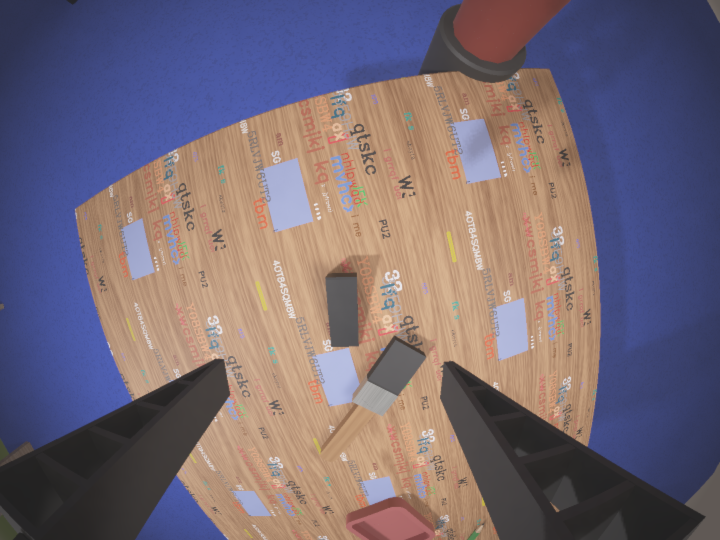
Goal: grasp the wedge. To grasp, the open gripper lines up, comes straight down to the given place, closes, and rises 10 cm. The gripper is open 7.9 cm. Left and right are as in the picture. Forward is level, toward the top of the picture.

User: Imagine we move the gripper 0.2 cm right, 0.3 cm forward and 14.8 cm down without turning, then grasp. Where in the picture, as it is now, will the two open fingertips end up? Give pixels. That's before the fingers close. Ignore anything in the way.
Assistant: (302, 290) and (397, 290)

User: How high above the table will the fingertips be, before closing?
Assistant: 0.7 cm

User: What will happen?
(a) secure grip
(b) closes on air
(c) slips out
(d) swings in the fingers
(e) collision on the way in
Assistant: a

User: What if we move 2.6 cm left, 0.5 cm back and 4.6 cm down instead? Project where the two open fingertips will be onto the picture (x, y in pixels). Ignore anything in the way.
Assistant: (218, 342) and (366, 347)

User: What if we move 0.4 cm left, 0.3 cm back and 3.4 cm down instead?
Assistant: (248, 349) and (413, 351)

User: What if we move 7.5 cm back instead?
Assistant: (258, 503) and (421, 507)

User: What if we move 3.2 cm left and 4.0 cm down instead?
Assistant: (203, 336) and (354, 342)

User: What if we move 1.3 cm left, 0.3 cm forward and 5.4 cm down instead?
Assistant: (244, 325) and (391, 327)

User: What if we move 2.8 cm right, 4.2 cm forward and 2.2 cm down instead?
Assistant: (305, 258) and (498, 258)

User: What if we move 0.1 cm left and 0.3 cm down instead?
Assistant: (227, 373) and (436, 377)

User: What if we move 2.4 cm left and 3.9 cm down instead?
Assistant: (215, 338) and (370, 342)
